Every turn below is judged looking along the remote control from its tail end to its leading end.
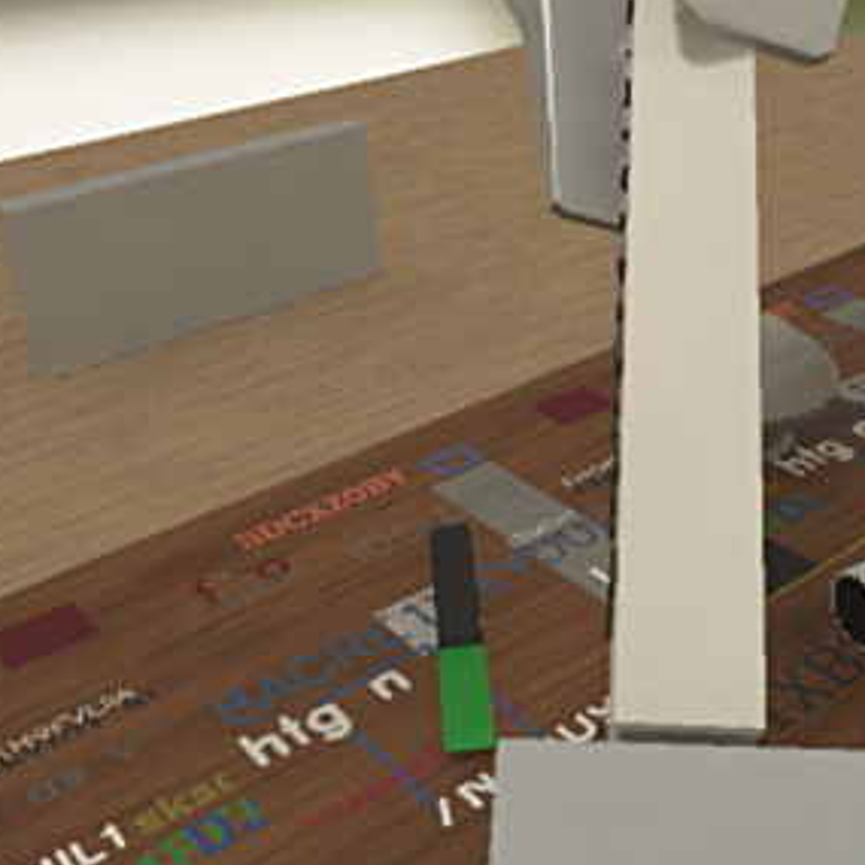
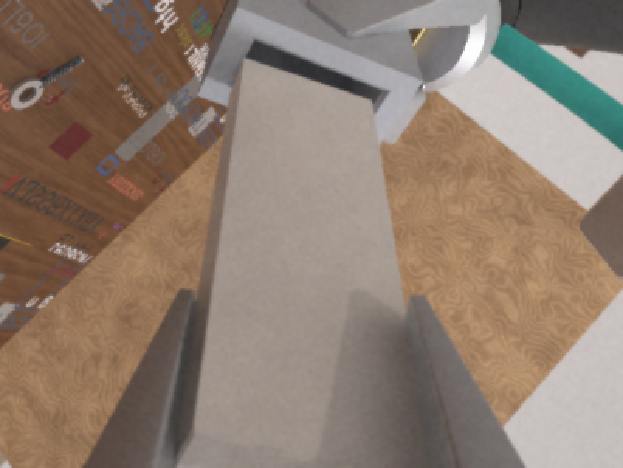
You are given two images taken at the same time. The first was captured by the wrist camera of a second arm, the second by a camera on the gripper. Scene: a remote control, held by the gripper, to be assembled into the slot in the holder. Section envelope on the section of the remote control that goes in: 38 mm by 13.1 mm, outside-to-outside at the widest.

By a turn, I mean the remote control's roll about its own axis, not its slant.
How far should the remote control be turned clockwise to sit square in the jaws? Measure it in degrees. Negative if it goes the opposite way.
-21
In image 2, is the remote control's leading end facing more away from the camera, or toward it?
Away
